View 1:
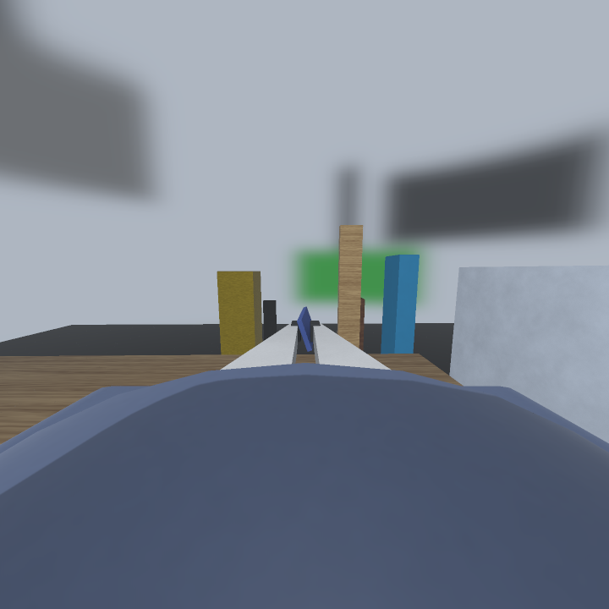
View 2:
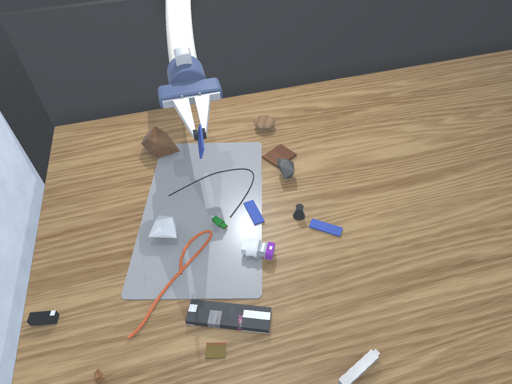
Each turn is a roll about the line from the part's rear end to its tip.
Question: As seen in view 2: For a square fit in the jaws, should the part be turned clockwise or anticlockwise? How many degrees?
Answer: Anticlockwise, 19 degrees

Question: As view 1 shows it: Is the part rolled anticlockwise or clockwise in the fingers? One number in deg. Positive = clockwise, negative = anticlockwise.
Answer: -19
